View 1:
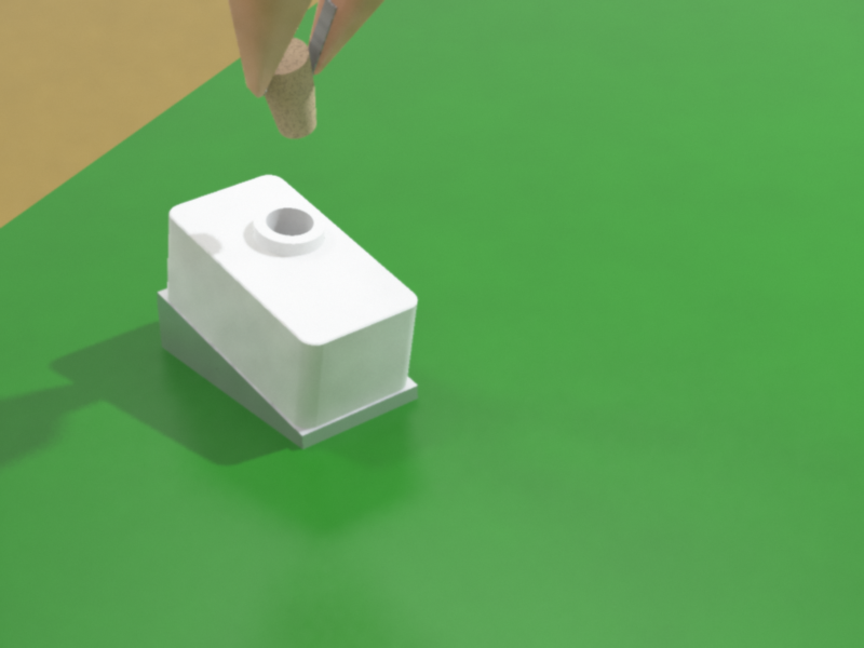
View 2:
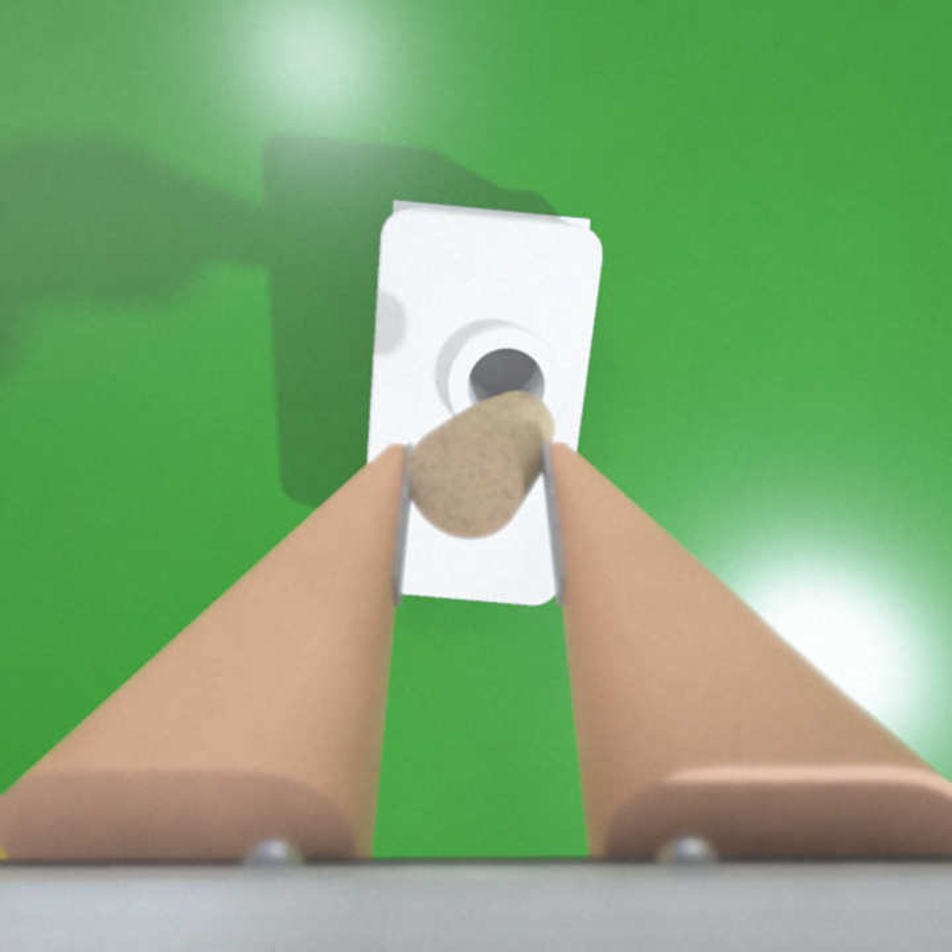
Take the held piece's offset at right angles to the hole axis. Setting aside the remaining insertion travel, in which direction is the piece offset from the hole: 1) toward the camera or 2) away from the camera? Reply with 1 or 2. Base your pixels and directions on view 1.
2
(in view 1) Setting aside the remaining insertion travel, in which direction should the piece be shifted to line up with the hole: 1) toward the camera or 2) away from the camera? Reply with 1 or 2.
1
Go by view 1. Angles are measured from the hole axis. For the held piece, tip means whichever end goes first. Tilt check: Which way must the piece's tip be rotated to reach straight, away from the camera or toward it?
The tip must be rotated 12° toward the camera.
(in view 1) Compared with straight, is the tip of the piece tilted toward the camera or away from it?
The tip is tilted 12° away from the camera.
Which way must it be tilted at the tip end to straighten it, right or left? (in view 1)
left
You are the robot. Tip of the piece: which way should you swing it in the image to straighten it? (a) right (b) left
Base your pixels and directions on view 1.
b
